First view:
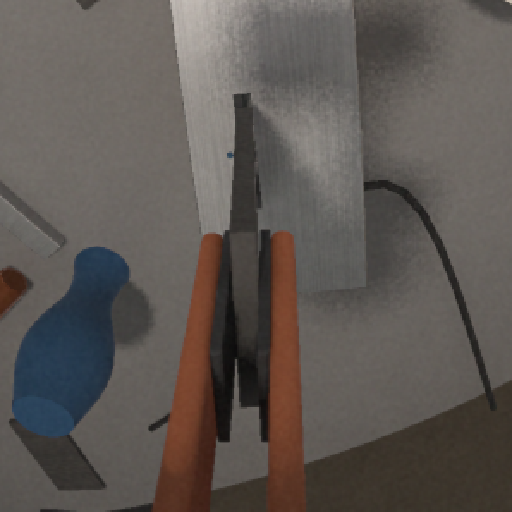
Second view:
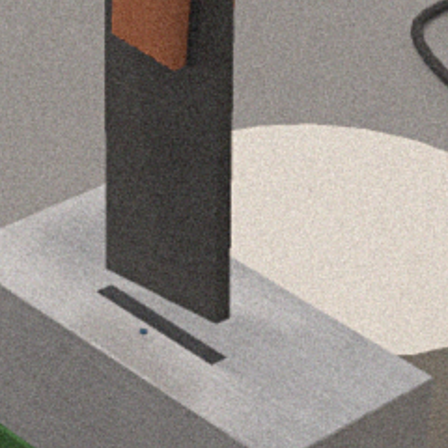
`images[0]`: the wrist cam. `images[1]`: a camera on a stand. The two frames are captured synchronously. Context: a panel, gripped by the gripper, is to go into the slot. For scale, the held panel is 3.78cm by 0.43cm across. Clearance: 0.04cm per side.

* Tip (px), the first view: [247, 171]
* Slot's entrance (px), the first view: [248, 153]
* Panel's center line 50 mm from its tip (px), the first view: [247, 248]
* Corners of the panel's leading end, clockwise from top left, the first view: [236, 107], [252, 107], [258, 230], [242, 230]
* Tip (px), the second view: [166, 293]
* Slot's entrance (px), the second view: [160, 323]
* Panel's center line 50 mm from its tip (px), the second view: [167, 87]
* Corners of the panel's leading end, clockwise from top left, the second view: [105, 269], [120, 263], [230, 319], [215, 324]
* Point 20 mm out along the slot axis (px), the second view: [165, 249]
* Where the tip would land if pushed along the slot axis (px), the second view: [164, 326]
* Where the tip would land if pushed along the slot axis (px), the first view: [248, 157]
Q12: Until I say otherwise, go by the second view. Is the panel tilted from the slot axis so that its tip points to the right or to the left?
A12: Right
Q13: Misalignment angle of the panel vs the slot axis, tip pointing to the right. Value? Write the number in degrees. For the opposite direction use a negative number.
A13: 3
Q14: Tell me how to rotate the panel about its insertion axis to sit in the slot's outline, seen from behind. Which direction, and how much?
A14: Counterclockwise, 3 degrees
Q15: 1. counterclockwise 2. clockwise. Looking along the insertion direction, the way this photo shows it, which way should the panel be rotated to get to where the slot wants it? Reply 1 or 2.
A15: 1
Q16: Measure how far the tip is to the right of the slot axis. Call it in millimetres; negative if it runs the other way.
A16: 1
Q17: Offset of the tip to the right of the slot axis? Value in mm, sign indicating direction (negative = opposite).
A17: 1
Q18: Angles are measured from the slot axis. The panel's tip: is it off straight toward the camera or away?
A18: Toward, by 7°.
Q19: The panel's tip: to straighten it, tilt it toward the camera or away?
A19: Away, by 7°.
